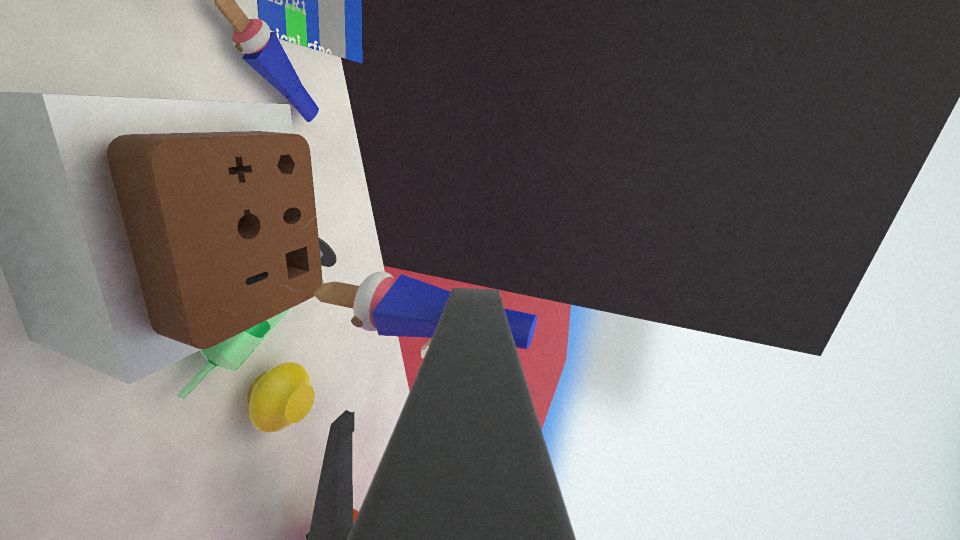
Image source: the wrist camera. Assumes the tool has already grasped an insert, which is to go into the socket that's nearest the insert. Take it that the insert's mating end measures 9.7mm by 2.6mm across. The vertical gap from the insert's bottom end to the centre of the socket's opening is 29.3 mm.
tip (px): [319, 289]
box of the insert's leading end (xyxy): [314, 283, 324, 296]
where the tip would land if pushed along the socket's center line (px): [257, 274]
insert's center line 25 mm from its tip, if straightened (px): [379, 304]
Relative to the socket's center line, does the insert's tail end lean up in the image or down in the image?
up
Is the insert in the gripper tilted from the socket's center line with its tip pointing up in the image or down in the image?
down
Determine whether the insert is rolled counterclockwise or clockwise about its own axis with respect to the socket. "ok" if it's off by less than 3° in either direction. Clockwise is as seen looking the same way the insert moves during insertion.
counterclockwise
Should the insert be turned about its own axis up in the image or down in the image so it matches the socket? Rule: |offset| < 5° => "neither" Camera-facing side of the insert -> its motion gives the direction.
up
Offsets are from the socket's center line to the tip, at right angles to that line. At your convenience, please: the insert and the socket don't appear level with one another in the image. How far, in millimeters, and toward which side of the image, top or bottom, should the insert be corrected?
Toward the bottom, 1.4 mm
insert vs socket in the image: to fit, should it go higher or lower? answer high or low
low
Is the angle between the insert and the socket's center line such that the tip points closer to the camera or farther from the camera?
closer
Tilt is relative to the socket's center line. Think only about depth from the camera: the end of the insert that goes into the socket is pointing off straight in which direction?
Toward the camera
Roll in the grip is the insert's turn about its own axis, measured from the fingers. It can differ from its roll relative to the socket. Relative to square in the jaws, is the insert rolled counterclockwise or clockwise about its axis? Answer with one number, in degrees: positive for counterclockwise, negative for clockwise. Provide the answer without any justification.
+19
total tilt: 4°
